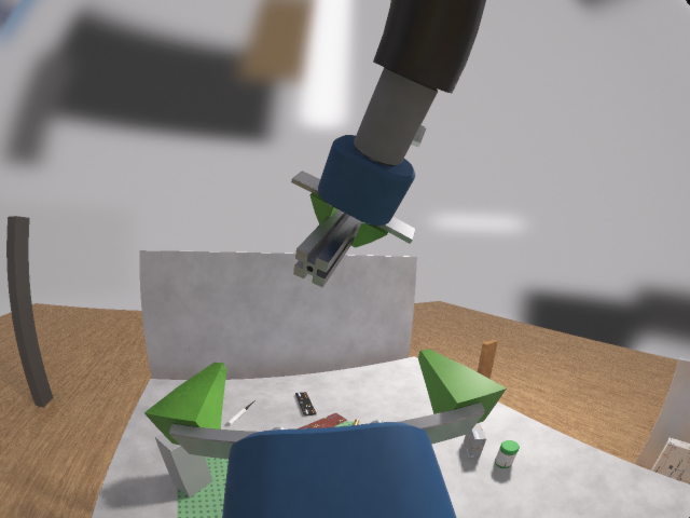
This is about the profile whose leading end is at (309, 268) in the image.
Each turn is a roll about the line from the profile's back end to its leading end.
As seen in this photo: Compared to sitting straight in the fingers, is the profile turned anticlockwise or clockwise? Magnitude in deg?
anticlockwise, 8.4 degrees
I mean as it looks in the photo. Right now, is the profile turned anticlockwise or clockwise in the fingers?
anticlockwise
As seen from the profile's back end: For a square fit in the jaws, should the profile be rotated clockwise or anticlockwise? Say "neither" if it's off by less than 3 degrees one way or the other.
anticlockwise
